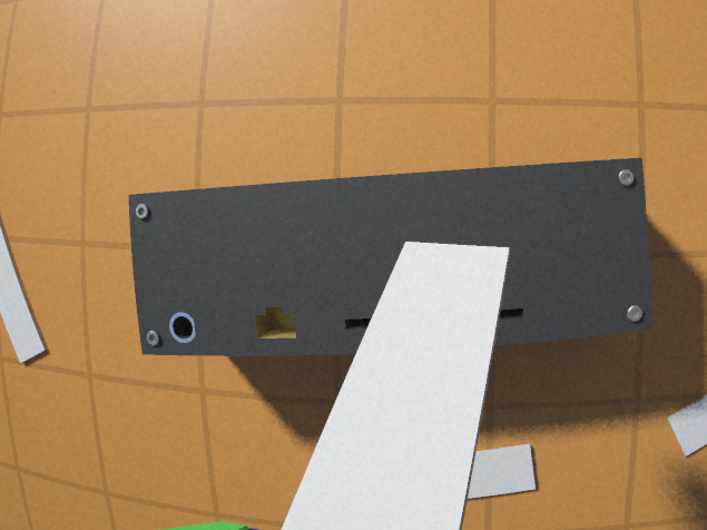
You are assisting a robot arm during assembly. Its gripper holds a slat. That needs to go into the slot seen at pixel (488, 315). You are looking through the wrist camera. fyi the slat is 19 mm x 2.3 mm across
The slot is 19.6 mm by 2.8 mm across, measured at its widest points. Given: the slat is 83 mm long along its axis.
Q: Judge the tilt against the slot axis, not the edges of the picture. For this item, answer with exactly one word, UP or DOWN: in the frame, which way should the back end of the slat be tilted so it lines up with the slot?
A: UP
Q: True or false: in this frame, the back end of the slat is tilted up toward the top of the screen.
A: False
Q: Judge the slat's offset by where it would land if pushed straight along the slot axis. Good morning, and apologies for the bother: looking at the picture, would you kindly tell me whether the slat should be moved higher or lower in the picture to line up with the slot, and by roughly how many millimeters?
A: Lower, by 21.9 mm
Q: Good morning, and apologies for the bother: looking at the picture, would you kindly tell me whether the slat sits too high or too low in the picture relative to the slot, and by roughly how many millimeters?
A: Too high, by 21.9 mm
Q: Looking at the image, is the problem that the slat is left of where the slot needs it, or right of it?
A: It's left of it.
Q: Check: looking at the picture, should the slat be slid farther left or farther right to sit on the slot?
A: Farther right
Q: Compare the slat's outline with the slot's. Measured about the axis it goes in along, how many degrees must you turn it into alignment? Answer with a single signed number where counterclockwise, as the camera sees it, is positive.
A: +4.5 degrees
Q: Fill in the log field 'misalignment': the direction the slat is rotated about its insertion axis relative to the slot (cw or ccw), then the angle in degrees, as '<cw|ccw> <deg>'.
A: cw 4.5
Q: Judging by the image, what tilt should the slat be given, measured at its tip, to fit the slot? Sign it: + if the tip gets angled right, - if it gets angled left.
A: -9.1°
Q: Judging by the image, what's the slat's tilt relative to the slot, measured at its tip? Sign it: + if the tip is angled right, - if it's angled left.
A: 9.1°
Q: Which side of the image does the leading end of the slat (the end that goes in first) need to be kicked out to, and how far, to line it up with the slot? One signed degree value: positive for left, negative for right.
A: 9.1°
